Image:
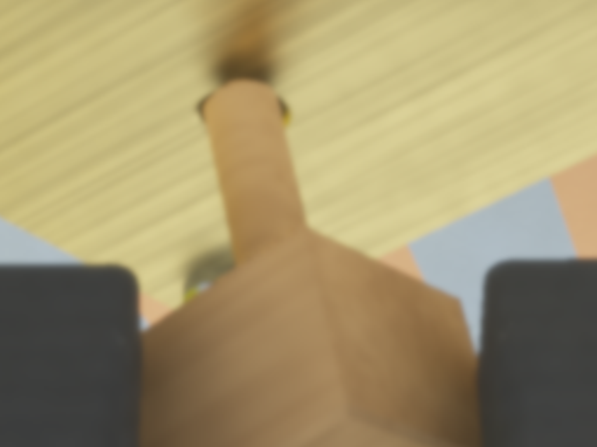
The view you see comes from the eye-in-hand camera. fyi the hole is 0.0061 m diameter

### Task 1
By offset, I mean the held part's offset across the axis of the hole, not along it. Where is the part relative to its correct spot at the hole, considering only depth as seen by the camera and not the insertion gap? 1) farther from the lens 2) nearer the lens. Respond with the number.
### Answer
2
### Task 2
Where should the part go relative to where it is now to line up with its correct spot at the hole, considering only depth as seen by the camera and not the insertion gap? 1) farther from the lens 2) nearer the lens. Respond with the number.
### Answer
1
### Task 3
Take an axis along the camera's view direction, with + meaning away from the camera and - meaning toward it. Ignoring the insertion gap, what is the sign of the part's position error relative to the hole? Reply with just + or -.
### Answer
-
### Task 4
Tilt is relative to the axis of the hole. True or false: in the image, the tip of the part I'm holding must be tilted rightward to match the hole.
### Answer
True
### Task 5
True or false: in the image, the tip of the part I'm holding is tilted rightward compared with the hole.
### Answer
False
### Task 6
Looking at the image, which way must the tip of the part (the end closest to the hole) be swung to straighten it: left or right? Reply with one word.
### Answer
right
